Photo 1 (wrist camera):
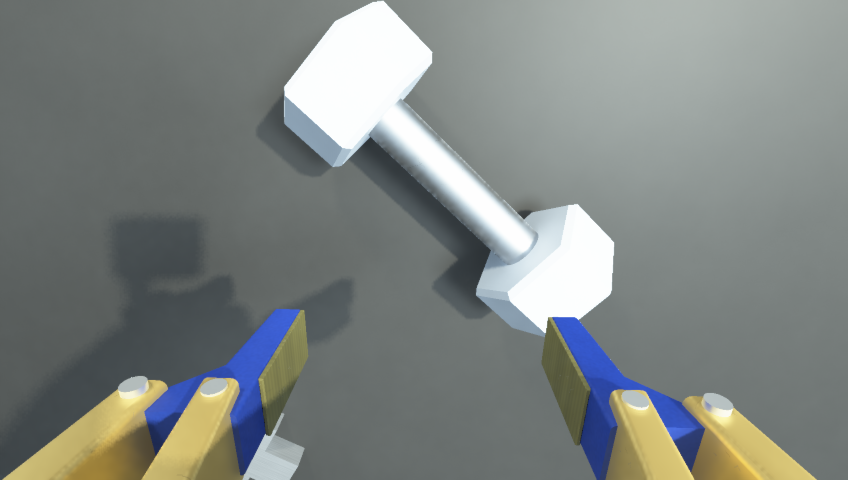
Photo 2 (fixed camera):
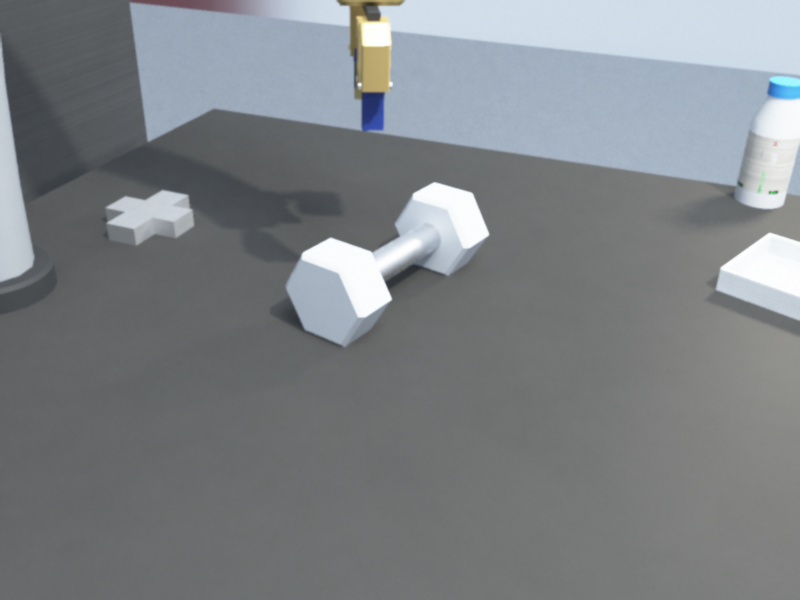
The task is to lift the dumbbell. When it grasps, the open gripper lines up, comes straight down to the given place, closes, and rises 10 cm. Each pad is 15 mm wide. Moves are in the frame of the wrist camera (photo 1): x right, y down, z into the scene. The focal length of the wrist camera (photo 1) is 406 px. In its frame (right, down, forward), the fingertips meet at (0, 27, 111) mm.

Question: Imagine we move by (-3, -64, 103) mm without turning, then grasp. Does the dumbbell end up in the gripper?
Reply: No
